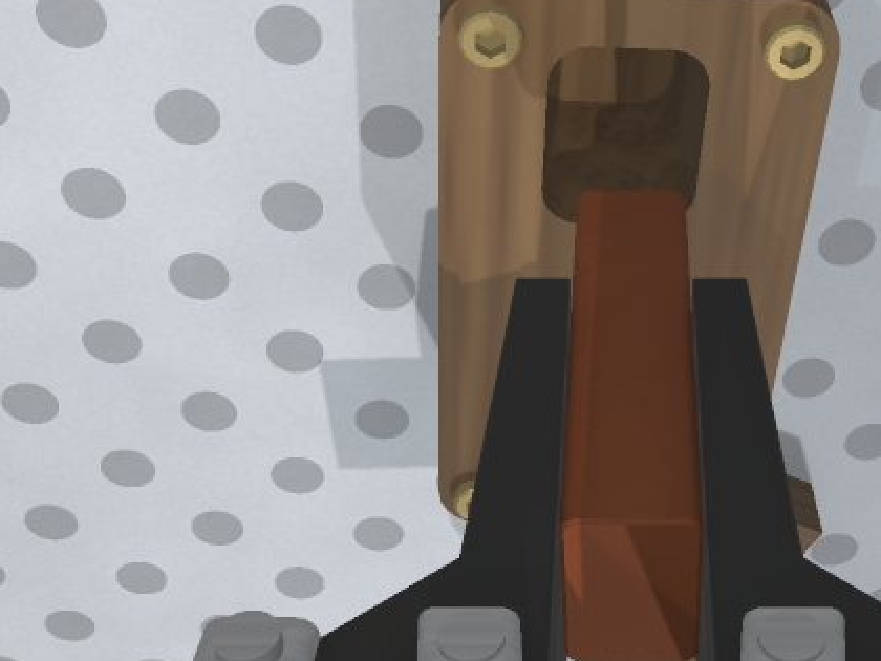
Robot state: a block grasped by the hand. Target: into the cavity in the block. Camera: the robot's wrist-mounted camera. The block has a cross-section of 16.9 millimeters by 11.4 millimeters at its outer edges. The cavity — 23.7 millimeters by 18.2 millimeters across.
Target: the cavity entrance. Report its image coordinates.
(623,140)

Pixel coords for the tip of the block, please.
(631,256)

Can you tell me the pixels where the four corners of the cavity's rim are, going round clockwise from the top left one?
(549,44), (714,51), (690,226), (539,222)

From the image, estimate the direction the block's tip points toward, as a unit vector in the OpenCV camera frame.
[0.00, -0.62, 0.78]

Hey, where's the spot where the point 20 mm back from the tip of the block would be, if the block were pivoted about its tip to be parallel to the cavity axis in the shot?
(646,379)

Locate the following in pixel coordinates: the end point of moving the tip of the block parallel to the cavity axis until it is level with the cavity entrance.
(620,169)

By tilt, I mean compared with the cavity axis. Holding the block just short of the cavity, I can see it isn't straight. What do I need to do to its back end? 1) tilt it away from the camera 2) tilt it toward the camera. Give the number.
1

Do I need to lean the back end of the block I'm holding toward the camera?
No.

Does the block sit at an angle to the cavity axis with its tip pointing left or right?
Right

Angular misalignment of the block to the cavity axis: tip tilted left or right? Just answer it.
Right

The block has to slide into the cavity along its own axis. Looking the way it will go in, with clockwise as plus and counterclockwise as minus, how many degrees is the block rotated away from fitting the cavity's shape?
-5°

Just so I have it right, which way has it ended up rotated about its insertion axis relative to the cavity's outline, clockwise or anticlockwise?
Anticlockwise

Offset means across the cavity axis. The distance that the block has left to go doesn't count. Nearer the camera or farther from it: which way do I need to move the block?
Nearer the camera.
